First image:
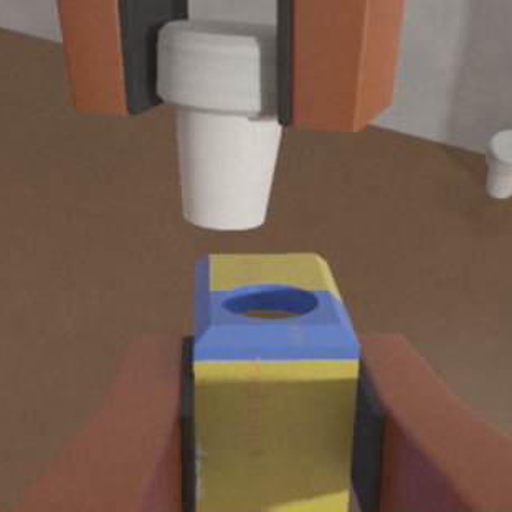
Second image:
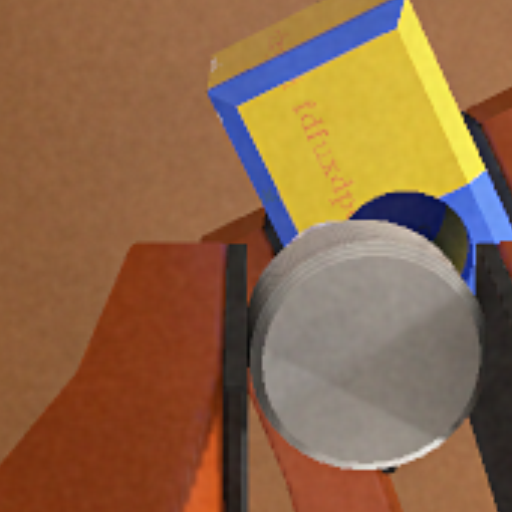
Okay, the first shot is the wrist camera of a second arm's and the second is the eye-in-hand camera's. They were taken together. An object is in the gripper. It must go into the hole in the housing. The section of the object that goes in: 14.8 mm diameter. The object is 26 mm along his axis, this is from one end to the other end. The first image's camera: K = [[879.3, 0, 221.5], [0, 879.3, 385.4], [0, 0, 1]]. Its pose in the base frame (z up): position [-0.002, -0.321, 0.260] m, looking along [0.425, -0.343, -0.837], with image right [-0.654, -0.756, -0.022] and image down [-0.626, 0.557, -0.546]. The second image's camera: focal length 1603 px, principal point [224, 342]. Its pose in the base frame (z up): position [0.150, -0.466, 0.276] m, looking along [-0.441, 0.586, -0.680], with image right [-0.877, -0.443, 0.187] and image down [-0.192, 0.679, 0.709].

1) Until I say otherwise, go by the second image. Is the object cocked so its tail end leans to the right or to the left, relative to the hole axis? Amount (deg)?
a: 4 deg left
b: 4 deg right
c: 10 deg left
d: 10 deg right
b
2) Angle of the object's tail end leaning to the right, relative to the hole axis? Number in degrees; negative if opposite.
4
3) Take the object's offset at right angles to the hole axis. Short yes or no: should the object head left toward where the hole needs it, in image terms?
No
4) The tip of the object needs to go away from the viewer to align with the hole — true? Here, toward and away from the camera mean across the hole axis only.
yes
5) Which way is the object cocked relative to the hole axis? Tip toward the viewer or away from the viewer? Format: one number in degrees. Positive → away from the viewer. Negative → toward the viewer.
-1
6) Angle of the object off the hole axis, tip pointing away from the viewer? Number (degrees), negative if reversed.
-1
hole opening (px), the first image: [269, 300]
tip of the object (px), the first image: [223, 216]
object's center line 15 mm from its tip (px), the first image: [229, 114]
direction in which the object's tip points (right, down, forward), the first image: [-0.06, 0.88, 0.47]
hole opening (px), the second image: [403, 258]
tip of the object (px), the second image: [335, 278]
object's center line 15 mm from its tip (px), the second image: [354, 322]
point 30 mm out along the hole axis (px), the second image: [434, 343]
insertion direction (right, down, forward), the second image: [0.01, -0.30, 0.95]
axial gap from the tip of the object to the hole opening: 11.7 mm
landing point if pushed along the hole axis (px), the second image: [329, 250]
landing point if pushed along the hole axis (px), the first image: [223, 290]
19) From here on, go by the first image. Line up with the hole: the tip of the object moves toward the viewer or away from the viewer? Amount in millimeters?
4.1 mm toward
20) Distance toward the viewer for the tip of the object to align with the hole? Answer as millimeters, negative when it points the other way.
4.1
